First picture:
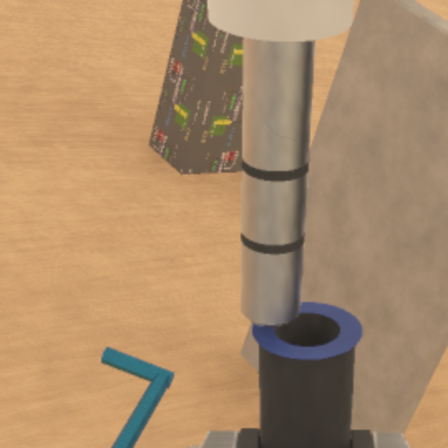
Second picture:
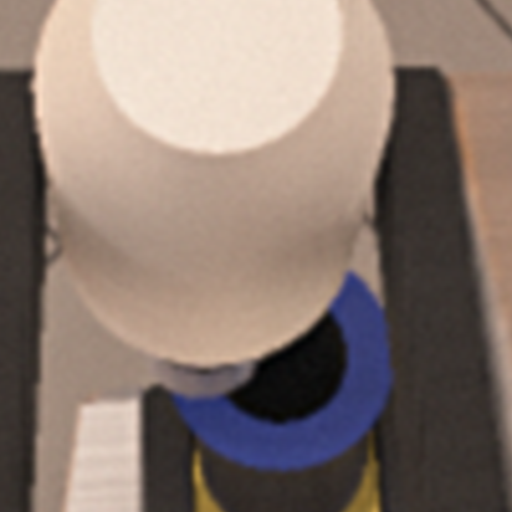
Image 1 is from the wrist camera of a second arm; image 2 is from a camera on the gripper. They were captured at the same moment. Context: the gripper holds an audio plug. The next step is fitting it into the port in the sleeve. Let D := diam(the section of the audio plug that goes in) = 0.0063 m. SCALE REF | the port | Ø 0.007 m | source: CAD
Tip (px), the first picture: [270, 316]
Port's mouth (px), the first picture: [307, 329]
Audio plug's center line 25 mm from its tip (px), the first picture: [278, 76]
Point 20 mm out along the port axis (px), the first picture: [310, 143]
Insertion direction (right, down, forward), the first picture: [0.00, 0.77, 0.64]
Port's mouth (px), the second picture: [279, 356]
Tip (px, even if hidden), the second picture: [201, 339]
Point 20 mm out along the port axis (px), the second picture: [277, 273]
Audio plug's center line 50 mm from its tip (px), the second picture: [213, 100]
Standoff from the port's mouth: 1.0 mm
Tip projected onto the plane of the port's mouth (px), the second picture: [201, 342]
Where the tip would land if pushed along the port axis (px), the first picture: [270, 324]
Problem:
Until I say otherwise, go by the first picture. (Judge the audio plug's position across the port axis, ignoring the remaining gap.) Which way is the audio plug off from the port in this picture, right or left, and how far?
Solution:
Left, 3.9 mm
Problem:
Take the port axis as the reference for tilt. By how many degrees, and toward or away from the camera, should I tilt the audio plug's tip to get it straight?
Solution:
2 degrees, toward the camera.
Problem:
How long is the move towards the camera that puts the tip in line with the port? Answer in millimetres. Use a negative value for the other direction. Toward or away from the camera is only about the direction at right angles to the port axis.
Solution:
1.0
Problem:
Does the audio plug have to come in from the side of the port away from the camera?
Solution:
Yes
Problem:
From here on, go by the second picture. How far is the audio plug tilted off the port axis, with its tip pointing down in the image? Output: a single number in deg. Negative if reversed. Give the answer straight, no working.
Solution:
-1
